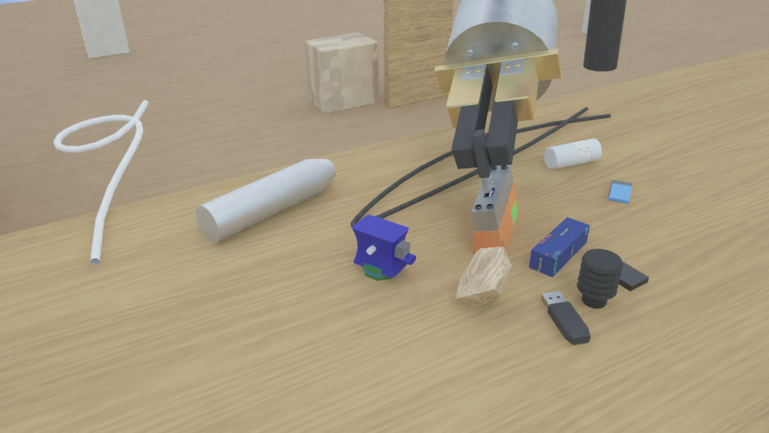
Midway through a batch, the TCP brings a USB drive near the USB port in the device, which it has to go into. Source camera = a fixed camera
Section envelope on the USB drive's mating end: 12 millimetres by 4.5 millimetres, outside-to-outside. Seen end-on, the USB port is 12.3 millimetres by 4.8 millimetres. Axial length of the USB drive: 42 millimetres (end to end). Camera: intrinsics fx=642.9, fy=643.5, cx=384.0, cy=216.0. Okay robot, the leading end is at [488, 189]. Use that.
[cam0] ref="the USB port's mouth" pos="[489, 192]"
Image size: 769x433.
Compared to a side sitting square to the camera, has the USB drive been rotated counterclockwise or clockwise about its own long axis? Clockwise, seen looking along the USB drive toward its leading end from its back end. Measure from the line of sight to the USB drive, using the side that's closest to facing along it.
Clockwise
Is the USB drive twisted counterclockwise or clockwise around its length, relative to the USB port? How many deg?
0°
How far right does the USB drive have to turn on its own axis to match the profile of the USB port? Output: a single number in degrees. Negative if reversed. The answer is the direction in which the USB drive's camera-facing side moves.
0
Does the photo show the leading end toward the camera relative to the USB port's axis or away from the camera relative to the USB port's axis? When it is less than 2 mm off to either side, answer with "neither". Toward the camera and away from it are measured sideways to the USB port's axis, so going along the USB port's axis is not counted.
neither
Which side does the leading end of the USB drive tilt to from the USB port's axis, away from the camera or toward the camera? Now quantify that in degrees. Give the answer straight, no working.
0°
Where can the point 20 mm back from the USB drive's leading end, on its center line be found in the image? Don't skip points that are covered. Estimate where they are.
[484, 163]
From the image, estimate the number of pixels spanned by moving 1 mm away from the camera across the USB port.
0.6
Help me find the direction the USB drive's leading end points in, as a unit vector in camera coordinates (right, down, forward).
[0.23, 0.87, 0.44]
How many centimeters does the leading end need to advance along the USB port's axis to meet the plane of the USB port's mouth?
0.3 cm
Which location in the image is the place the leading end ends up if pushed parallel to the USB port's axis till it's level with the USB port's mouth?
[489, 192]
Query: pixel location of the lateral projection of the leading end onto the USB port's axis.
[488, 189]
